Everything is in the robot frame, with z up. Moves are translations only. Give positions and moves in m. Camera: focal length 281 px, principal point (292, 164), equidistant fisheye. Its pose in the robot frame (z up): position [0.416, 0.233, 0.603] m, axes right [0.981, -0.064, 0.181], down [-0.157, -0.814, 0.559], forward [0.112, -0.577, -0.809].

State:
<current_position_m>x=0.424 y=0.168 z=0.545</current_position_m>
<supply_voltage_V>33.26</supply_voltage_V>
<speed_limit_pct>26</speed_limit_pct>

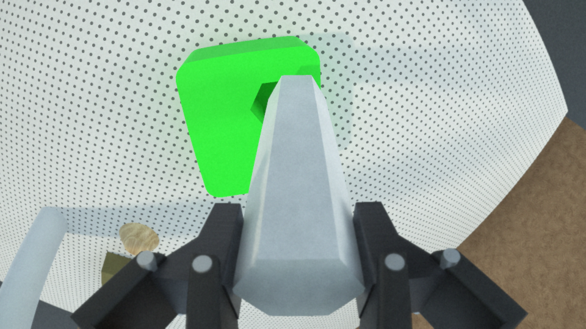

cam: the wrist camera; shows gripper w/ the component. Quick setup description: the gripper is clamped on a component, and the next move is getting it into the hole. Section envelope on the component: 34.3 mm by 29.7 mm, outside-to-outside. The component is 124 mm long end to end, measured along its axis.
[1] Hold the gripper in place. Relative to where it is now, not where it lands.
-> x=0.000 y=0.000 z=0.000

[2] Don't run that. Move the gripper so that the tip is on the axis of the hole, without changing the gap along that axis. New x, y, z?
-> x=0.415 y=0.157 z=0.545

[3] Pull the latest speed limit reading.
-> 26%
